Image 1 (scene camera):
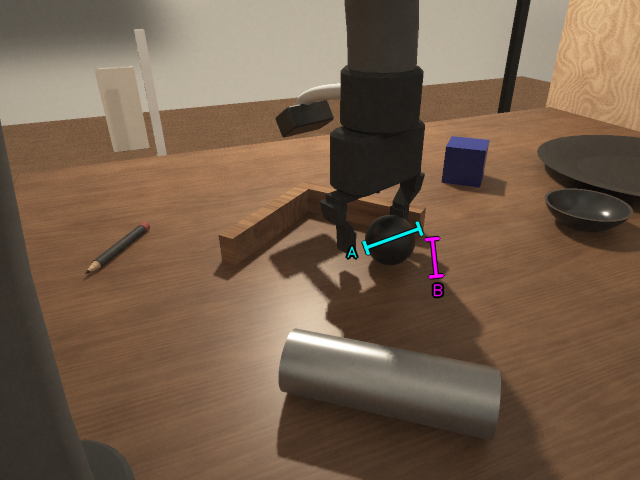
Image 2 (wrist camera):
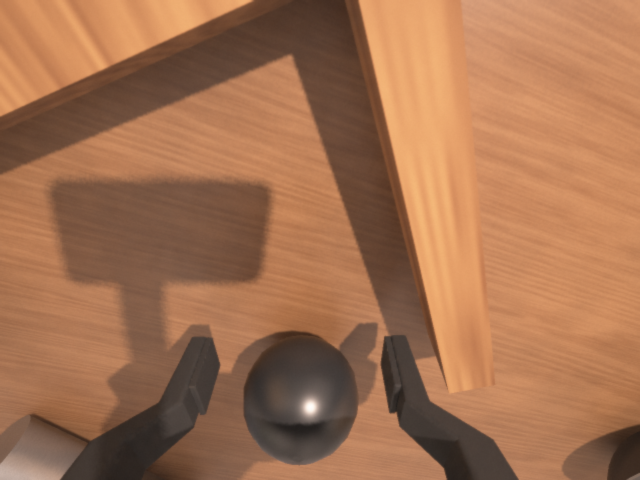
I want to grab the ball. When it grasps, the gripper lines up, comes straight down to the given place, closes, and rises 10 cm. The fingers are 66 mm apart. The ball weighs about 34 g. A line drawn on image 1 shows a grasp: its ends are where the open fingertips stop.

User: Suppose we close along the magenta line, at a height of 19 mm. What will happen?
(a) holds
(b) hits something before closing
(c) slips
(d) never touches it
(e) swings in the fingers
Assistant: d
